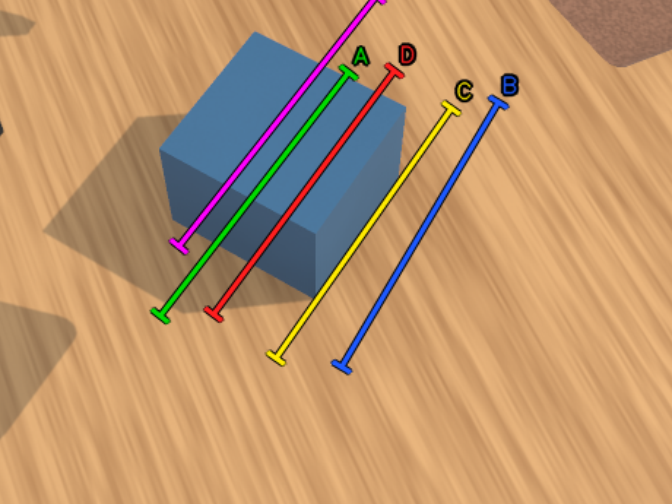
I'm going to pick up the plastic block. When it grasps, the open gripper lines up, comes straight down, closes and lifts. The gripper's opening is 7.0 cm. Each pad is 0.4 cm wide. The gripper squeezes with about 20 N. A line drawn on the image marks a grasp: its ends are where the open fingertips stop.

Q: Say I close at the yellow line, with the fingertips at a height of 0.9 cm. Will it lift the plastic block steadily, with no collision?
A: No
